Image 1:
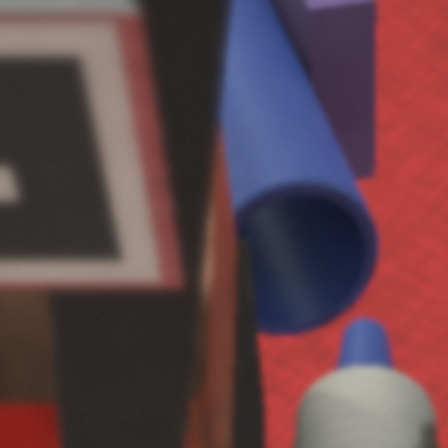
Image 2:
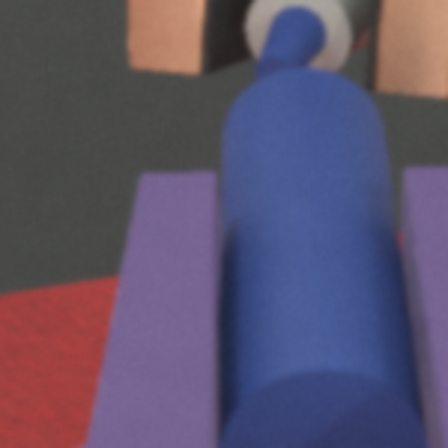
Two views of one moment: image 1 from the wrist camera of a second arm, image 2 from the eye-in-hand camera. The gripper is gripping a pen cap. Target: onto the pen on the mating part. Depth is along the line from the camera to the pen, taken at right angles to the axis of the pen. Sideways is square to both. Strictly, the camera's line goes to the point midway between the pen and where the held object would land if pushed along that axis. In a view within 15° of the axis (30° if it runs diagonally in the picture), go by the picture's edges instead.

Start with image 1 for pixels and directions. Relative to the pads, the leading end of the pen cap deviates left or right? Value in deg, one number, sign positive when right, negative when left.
0

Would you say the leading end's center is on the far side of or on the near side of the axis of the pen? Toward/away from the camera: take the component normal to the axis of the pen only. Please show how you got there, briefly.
Image 1: leading end at (295, 262), pen at (365, 337)
Image 2: leading end at (303, 140), pen at (272, 73)
Let g be the gap along the axis, d the offset away from image 1's camera, and s the offset to the right in image 1
s ≈ -5.8 mm
In image 1 it looks 6.1 mm out along the axis: 0.6 g - 0.8 d - 0.03 s = 6.1
In image 2 it looks 3.7 mm out along the axis: 0.46 g + 0.75 d + 0.47 s = 3.7
Solving: g = 11.7 mm, d = 1.4 mm
Answer: far side

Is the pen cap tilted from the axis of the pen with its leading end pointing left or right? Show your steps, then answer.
Leading end at (295, 262)
20 mm back along its center line: (243, 136)
If it were straight, that would be at (300, 130)
The difference has a component of 56.4 px left
At about 10.84 px/mm, that's 56.4 / 10.84 = 5.2 mm
Its back end leans asin(5.2 / 20) = 15° that way, so its leading end points right
Answer: right

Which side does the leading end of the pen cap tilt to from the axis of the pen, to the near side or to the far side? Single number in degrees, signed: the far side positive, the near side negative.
-1

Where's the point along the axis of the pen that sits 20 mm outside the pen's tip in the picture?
(364, 192)

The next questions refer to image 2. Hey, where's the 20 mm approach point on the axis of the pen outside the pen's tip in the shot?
(217, 160)

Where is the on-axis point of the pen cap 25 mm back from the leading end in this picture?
(311, 272)

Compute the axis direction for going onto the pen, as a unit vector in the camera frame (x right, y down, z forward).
[0.23, -0.49, 0.84]

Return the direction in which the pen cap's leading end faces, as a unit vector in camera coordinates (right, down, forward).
[-0.03, -0.51, 0.86]

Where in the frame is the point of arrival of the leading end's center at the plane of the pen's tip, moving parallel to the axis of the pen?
(331, 91)

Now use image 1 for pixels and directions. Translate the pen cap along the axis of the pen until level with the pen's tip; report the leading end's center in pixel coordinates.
(293, 350)
